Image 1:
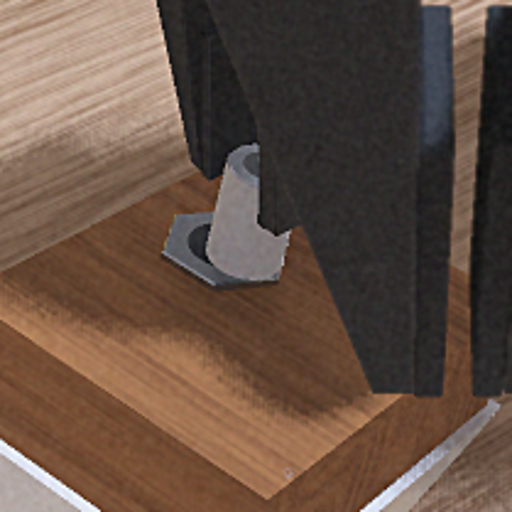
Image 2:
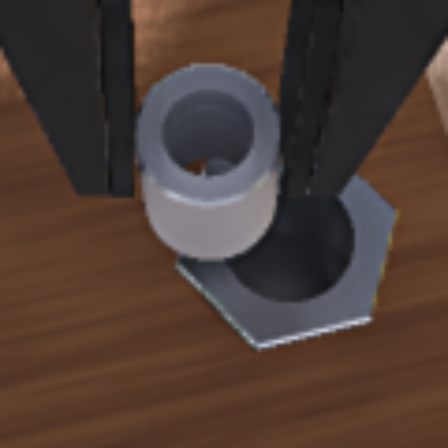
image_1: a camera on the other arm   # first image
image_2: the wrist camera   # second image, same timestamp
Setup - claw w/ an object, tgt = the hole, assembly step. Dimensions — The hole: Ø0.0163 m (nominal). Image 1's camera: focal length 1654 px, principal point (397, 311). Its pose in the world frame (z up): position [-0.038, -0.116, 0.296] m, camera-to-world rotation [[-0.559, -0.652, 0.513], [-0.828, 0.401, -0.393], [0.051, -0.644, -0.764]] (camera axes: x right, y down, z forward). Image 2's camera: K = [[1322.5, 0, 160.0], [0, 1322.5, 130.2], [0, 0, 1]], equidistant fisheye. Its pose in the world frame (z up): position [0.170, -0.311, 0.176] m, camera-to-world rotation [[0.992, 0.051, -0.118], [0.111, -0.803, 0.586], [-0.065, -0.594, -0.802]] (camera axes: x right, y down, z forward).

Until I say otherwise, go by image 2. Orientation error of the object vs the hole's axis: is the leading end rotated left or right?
Right
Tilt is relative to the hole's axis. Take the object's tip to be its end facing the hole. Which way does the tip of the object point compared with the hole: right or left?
Right
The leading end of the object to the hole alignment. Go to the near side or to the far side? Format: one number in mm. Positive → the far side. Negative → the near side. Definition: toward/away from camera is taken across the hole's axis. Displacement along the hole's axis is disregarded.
-1.4
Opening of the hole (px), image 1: (226, 245)
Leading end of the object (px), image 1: (243, 255)
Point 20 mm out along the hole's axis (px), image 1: (241, 164)
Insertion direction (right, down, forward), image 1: [-0.21, 0.78, 0.58]
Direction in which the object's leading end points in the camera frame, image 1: [-0.26, 0.76, 0.60]
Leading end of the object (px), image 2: (210, 196)
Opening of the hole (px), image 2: (288, 237)
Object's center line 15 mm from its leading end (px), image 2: (209, 155)
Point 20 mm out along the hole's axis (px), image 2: (305, 185)
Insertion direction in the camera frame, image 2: [0.00, 0.36, 0.93]
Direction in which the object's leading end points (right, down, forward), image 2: [0.05, 0.34, 0.94]
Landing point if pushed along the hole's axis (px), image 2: (209, 208)
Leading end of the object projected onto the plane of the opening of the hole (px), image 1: (240, 275)
